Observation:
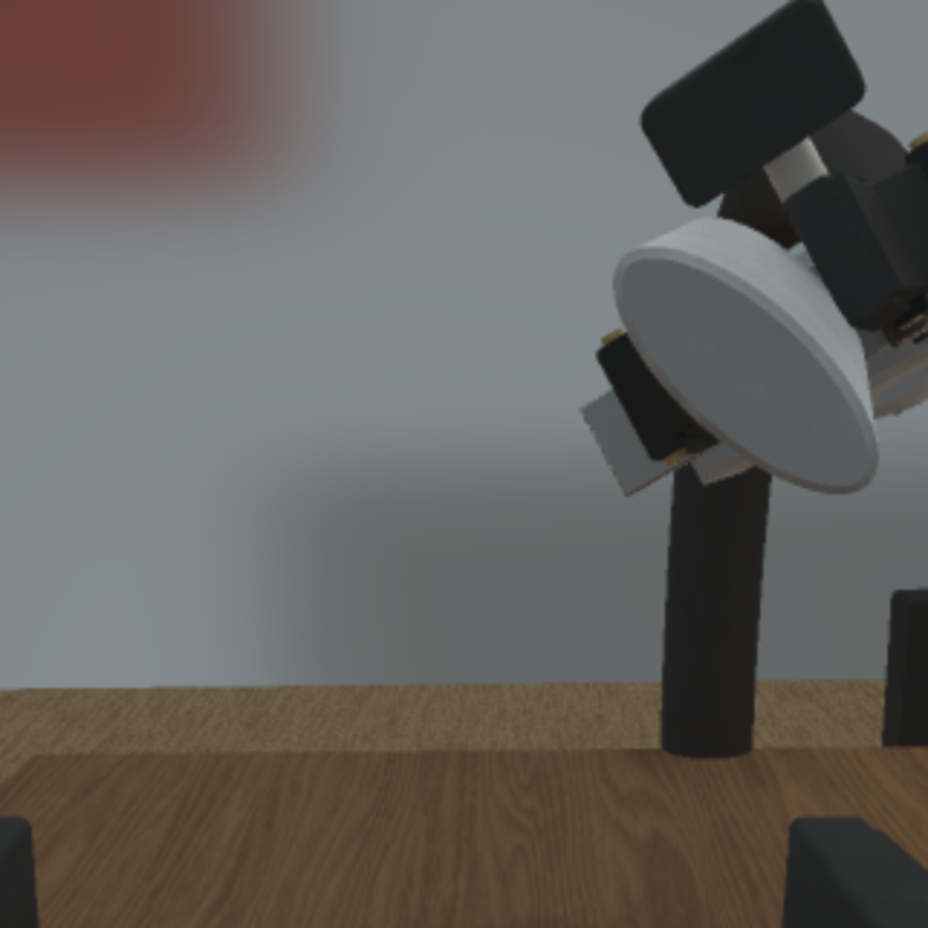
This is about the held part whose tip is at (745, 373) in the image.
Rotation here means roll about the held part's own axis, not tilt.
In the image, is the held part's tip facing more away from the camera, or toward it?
Toward
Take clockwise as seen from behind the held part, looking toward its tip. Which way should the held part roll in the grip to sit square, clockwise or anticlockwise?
Anticlockwise
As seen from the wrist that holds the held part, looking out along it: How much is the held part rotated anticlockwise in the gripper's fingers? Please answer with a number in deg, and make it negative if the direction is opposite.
-18
